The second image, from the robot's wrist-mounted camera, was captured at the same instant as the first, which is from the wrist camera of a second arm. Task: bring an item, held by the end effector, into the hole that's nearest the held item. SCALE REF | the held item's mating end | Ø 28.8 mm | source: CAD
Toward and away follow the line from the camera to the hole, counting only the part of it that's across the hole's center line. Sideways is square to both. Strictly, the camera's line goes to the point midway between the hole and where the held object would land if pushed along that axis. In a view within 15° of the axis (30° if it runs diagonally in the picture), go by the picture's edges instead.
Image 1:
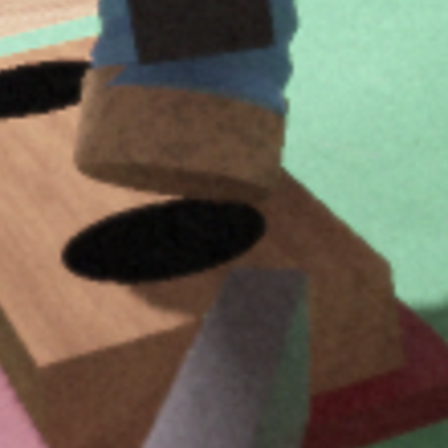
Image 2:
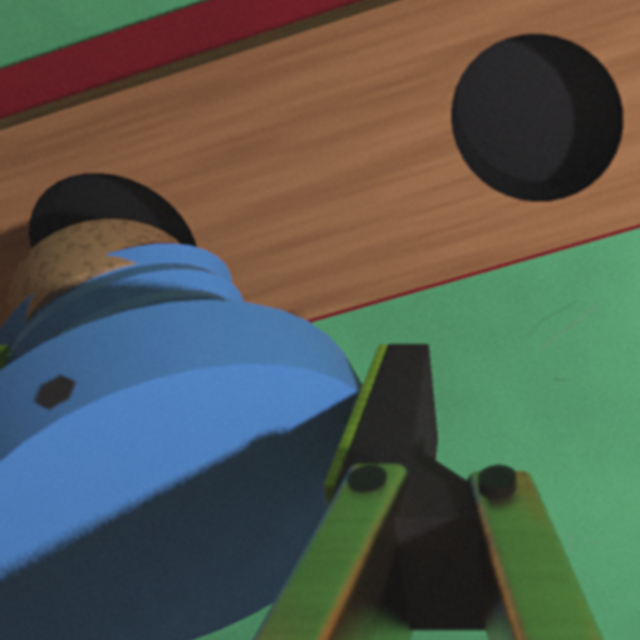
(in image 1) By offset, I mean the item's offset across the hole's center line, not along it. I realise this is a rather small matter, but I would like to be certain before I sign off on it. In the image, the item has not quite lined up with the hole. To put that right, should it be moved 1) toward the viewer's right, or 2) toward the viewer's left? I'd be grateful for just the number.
2

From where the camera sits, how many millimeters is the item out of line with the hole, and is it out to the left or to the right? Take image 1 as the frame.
3 mm, to the right

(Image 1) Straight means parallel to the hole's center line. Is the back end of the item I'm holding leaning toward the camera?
No.

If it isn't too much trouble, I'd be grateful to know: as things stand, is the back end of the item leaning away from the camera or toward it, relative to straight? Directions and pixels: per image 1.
Away

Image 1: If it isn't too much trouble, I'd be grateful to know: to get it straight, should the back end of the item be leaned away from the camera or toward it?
Toward

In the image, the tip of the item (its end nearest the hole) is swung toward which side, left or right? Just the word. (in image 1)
left

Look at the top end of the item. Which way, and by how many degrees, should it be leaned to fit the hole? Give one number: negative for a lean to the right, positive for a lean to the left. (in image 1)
+18°

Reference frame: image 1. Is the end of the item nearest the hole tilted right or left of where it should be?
left

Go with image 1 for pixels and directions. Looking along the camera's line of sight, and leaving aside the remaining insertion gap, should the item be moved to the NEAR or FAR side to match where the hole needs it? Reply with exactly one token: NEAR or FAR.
NEAR

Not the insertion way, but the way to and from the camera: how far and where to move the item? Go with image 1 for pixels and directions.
1 mm closer to the camera
